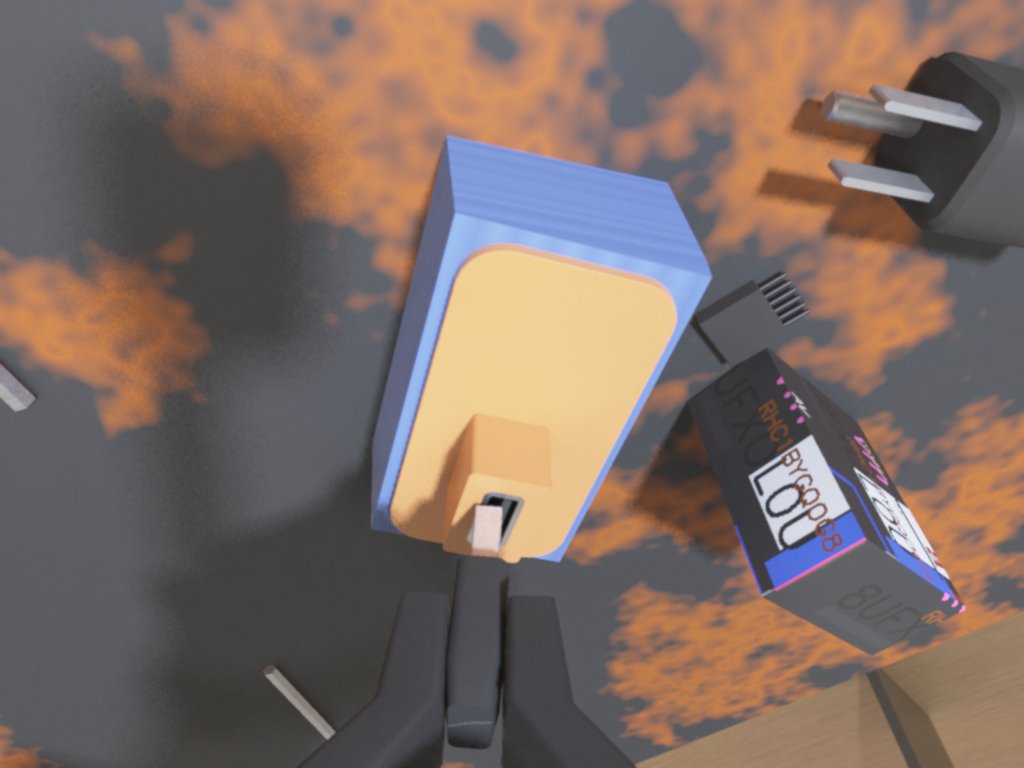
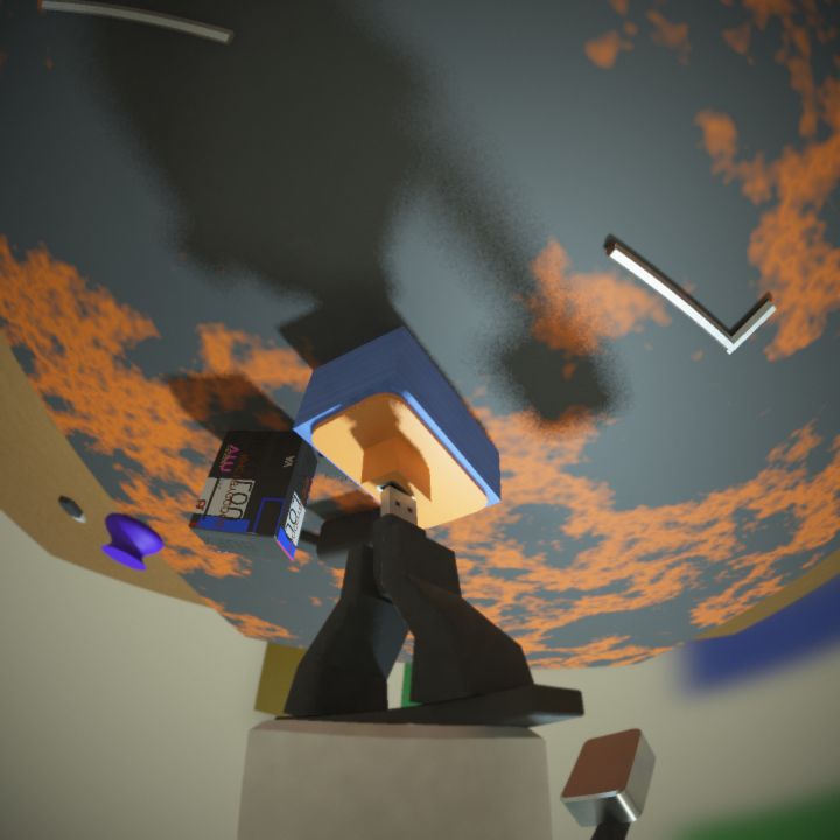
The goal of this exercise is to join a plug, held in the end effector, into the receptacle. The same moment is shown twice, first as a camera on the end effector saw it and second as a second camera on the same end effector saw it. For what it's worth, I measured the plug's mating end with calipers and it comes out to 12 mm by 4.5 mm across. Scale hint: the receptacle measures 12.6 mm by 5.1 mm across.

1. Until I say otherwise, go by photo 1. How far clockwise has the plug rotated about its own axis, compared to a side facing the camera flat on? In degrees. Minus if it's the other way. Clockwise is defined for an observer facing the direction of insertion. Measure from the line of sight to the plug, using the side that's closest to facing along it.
-1.7

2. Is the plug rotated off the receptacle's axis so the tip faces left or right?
right

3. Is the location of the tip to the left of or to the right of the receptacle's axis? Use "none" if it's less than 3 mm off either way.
none

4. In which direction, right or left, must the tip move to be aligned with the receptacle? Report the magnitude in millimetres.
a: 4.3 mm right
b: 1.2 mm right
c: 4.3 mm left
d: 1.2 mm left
b

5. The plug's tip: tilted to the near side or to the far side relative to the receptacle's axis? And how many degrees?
0.5° to the far side

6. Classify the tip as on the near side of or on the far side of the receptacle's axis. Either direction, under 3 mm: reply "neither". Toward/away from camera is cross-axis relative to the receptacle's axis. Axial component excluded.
neither

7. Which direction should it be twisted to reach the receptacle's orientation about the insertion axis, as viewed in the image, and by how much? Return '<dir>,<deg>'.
clockwise,13.0

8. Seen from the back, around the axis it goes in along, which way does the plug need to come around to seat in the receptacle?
Clockwise
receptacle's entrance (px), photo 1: [495, 520]
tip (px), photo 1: [488, 527]
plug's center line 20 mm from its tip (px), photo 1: [478, 629]
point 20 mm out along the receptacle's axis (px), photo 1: [493, 621]
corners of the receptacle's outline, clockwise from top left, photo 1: [490, 495], [519, 500], [499, 544], [472, 539]
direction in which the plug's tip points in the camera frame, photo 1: [0.05, -0.65, 0.76]
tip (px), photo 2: [398, 495]
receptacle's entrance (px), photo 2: [396, 494]
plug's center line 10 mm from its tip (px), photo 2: [399, 521]
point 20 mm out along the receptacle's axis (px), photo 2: [396, 547]
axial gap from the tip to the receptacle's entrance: 1.3 mm
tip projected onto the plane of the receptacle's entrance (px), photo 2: [398, 492]
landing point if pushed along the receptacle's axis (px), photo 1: [488, 521]

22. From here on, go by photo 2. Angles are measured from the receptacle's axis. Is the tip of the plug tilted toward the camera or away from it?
away
